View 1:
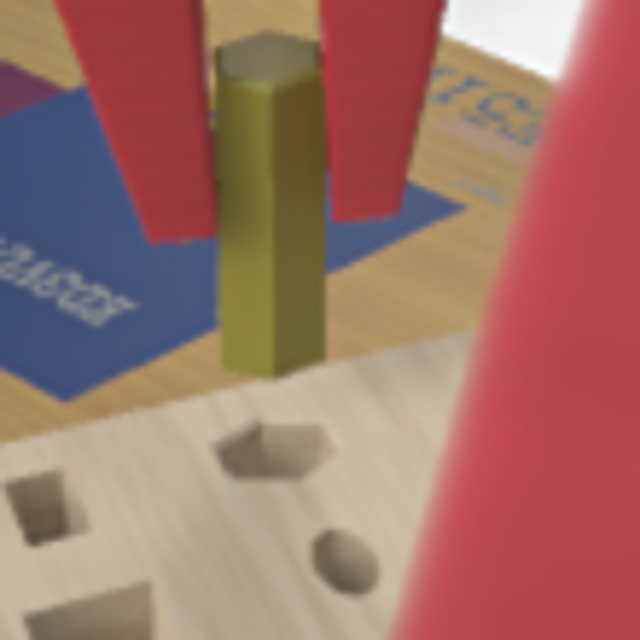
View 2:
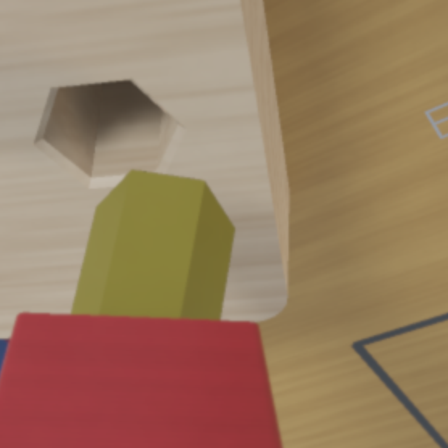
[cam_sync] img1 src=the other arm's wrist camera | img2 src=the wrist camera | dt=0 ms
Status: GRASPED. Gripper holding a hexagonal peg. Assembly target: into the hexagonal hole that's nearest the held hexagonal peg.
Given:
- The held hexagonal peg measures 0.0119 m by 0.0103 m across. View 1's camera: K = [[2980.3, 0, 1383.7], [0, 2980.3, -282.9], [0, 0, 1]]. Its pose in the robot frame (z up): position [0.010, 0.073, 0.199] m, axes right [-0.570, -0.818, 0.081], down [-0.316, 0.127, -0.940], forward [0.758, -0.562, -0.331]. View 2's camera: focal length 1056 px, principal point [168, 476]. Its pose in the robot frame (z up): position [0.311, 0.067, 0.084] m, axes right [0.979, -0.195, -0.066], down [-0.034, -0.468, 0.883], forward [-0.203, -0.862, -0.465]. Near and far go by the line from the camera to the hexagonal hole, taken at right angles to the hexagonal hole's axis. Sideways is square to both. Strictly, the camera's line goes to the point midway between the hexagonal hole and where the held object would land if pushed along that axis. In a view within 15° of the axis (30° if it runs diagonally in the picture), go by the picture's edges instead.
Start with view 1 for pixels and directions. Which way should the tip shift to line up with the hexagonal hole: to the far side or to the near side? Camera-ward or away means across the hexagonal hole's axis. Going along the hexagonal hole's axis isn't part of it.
near side
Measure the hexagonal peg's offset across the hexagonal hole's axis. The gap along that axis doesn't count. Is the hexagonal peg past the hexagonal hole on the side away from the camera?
Yes
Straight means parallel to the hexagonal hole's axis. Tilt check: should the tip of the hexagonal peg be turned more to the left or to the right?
right
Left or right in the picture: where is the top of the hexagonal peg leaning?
Right
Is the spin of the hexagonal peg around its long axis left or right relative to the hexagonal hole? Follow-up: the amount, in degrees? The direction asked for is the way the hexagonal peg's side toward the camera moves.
left, 14 degrees
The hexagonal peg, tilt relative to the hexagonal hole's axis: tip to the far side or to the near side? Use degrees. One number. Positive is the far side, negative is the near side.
5
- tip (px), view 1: [272, 351]
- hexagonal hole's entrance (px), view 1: [278, 446]
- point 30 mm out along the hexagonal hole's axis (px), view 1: [266, 192]
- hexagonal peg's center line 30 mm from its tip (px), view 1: [269, 108]
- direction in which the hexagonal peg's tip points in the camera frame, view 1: [-0.14, 0.91, 0.40]
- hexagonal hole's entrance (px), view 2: [108, 137]
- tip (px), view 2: [166, 212]
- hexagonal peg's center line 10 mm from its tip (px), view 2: [147, 308]
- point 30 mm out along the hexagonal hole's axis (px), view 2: [71, 432]
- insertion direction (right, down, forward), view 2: [0.07, -0.88, 0.46]
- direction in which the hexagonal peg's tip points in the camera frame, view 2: [0.15, -0.88, 0.44]
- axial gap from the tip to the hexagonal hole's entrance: 8 mm
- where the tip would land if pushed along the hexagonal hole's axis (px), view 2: [172, 141]
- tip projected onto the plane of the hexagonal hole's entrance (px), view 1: [276, 417]
